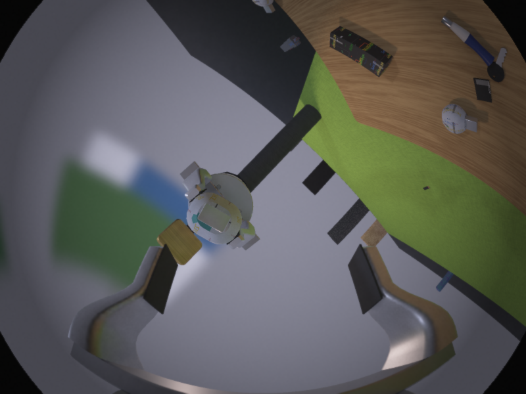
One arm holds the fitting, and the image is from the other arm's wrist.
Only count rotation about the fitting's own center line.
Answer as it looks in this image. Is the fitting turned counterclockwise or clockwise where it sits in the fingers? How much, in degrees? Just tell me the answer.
19.4 degrees counterclockwise
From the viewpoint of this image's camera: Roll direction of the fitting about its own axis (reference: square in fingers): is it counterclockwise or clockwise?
Counterclockwise
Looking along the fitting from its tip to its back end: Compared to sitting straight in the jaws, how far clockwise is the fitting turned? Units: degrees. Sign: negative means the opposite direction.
-19.4
